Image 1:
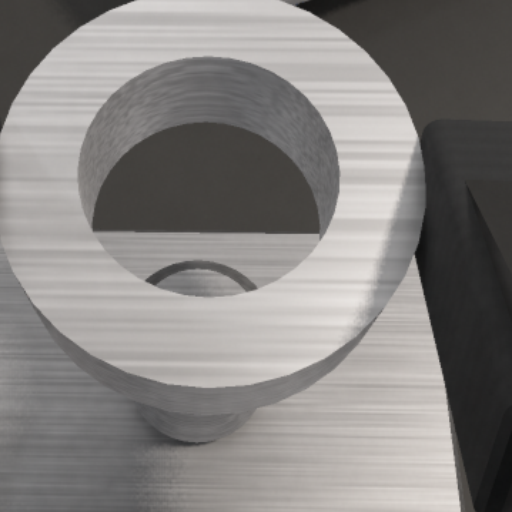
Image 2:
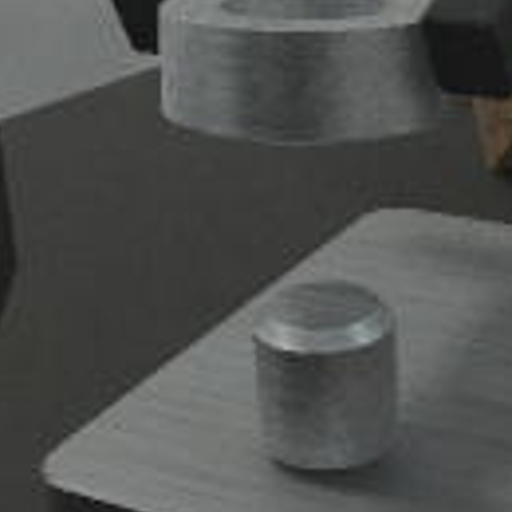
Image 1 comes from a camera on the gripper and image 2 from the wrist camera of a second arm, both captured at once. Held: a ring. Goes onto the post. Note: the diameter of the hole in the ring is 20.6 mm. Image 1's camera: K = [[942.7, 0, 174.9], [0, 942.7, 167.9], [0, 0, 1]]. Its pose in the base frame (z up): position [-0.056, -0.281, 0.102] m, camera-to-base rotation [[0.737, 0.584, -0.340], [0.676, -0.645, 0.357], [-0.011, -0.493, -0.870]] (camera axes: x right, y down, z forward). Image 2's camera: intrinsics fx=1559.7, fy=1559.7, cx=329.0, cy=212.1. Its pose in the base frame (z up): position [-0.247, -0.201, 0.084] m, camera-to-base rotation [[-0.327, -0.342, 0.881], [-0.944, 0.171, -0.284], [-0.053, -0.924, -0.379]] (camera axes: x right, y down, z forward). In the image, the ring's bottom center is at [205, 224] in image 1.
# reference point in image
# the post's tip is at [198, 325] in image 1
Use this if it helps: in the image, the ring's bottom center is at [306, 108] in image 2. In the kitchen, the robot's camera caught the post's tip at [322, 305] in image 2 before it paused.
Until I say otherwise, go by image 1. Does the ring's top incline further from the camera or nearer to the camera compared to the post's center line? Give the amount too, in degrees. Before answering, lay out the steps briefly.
If it were straight, the ring would be seen about 26° from end-on
It's seen about 20° from end-on
Its top leans 26 - 20 = 6° nearer to the camera, so its bottom points further from the camera
Answer: 6 degrees nearer

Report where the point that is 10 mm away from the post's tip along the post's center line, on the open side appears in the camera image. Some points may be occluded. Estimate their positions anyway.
[199, 291]

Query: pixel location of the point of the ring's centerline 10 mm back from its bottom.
[207, 181]

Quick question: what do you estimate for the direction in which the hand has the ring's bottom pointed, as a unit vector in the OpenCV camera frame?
[0.01, 0.40, 0.92]

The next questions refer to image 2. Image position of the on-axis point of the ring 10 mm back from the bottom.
[306, 23]

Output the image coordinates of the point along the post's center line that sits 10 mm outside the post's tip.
[317, 231]

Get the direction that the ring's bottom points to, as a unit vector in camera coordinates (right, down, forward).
[0.00, 0.96, 0.29]

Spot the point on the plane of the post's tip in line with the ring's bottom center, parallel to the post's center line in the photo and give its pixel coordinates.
[318, 305]

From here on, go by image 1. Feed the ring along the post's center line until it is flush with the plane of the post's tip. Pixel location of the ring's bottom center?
[201, 323]

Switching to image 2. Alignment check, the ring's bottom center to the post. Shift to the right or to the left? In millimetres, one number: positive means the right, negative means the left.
0.4

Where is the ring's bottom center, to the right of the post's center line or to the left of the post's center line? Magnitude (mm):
0.4 mm left
